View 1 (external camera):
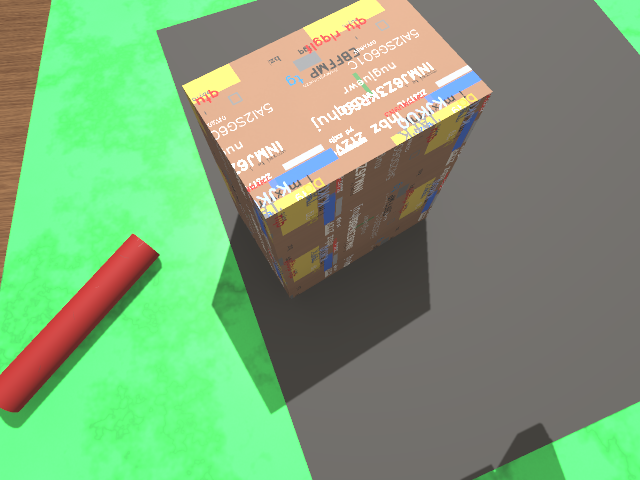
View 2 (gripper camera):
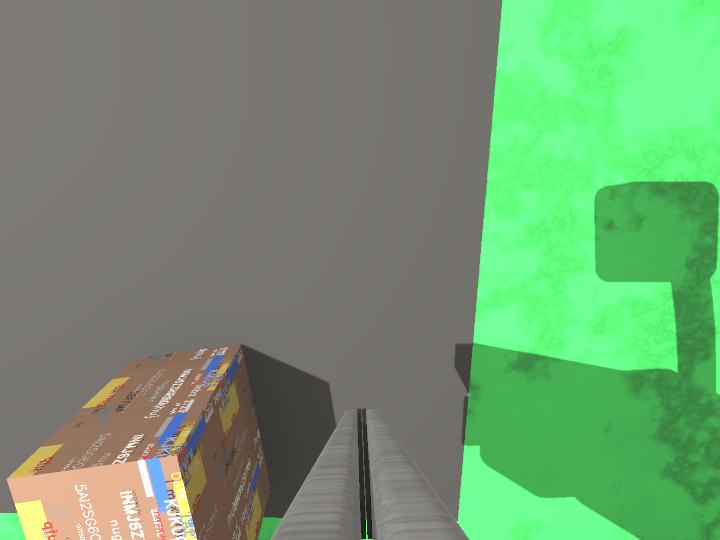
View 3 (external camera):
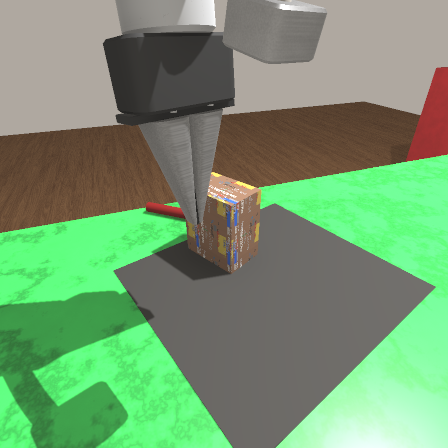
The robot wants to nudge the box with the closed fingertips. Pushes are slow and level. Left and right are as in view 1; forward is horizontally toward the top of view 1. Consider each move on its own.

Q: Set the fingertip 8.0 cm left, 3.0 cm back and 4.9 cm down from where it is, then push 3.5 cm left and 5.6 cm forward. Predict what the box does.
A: It slides, and turns clockwise by about 35° (seen from above).

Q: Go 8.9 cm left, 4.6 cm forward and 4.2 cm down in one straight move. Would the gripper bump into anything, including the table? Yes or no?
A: Yes

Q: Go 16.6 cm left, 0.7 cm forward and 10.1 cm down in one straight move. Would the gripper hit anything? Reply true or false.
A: true

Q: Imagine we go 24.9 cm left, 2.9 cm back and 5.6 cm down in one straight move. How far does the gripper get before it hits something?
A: All the way
